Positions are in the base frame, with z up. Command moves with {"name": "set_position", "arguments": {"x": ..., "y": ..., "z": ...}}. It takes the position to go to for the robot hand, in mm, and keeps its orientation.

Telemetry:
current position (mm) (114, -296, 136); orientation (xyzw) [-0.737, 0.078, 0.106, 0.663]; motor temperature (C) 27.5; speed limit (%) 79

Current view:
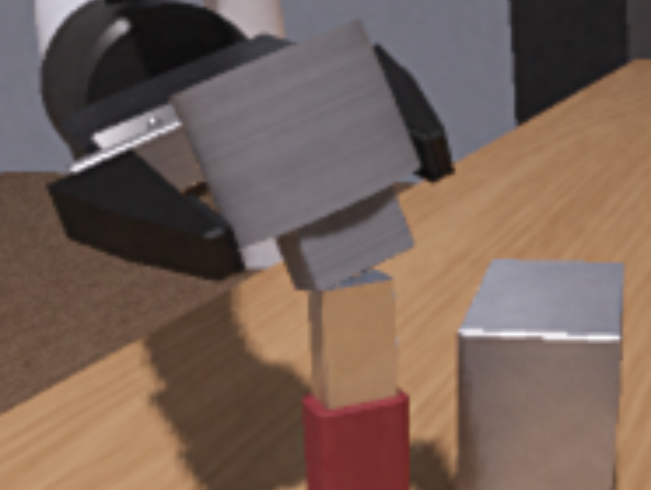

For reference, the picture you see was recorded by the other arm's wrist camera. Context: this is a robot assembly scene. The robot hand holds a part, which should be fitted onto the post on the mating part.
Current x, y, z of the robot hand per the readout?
(114, -296, 136)
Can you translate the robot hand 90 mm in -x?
{"name": "set_position", "arguments": {"x": 24, "y": -296, "z": 136}}
